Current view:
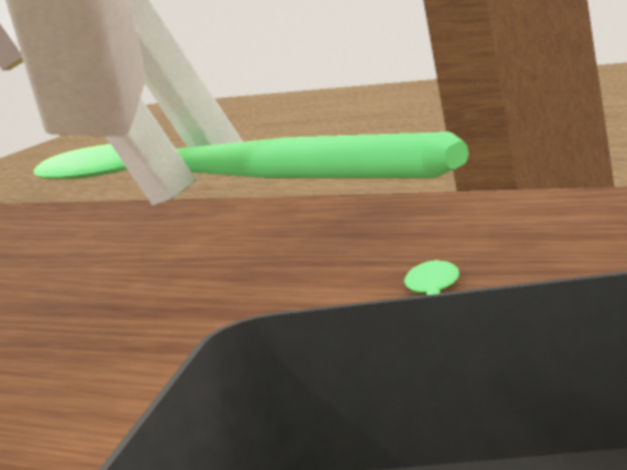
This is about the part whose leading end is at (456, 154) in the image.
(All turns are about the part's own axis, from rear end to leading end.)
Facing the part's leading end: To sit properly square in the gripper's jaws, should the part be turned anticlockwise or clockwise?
Anticlockwise

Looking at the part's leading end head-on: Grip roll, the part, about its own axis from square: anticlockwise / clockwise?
Clockwise

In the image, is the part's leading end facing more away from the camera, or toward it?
Toward
